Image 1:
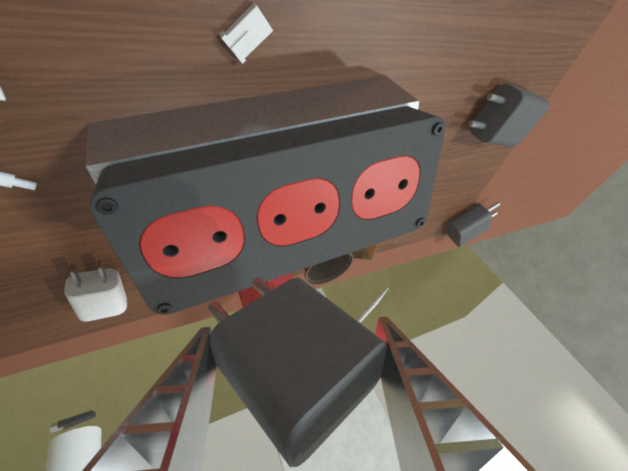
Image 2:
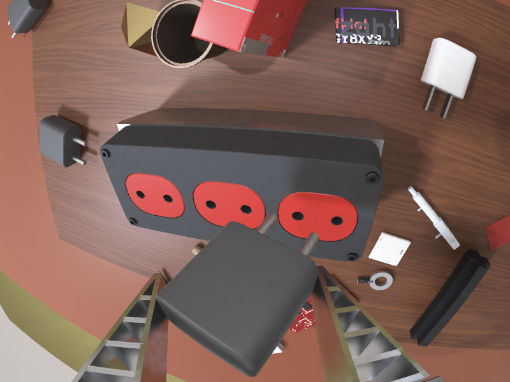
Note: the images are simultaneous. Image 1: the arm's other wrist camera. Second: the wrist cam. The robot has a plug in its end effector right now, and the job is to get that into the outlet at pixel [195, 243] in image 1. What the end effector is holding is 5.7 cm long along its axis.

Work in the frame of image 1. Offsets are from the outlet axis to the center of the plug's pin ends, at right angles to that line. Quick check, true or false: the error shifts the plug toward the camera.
False
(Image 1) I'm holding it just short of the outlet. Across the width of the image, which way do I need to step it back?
To the left.
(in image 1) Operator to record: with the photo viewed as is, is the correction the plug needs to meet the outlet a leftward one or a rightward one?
Leftward
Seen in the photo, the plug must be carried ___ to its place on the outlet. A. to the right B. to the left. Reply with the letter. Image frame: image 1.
B
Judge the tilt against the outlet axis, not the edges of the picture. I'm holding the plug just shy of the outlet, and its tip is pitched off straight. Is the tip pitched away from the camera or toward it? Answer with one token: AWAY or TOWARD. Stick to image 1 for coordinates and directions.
AWAY
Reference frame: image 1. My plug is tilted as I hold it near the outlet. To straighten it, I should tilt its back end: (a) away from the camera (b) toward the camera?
a
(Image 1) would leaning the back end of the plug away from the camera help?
yes
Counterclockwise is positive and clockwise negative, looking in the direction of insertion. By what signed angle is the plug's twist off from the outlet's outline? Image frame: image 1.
-4°
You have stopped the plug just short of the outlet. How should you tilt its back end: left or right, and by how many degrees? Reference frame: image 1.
Left, 19°
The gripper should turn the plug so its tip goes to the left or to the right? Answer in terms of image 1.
So the tip goes to the right.
